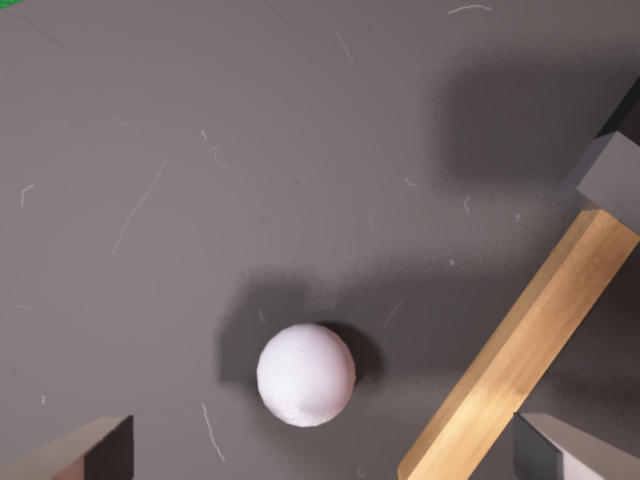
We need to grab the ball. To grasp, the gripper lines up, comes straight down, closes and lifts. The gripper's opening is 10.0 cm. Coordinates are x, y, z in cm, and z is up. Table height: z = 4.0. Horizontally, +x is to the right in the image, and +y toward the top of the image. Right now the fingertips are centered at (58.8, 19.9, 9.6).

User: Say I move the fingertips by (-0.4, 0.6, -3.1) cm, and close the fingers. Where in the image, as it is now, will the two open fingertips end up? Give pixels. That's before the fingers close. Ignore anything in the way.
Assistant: (161, 383) and (457, 380)

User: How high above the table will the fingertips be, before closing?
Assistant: 2.5 cm

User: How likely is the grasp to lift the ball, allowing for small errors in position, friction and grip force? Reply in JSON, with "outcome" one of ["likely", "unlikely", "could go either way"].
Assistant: {"outcome": "could go either way"}
